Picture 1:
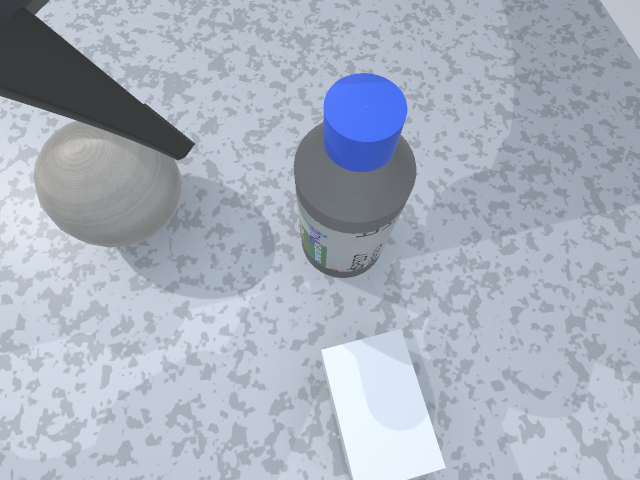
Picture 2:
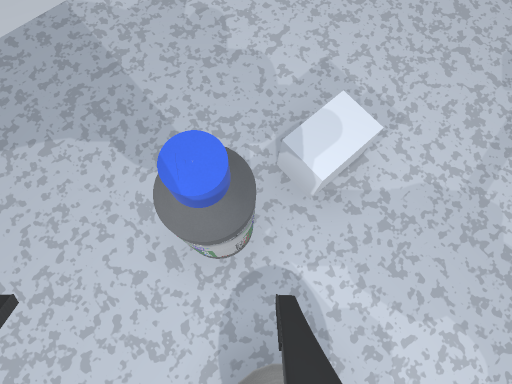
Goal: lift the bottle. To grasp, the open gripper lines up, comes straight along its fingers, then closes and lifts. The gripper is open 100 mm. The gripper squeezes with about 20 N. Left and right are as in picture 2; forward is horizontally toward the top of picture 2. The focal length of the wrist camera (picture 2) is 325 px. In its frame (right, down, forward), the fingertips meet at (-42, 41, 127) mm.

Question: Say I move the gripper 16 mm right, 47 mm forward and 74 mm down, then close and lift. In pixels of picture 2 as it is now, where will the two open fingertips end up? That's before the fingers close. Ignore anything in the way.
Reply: (134, 218) and (288, 219)

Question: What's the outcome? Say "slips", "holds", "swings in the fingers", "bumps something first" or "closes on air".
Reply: holds

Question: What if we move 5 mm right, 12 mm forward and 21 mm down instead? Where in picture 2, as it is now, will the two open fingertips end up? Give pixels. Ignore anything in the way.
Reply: (65, 270) and (282, 271)

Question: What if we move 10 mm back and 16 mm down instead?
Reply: (37, 321) and (272, 321)

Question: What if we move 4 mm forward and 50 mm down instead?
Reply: (81, 288) and (267, 289)
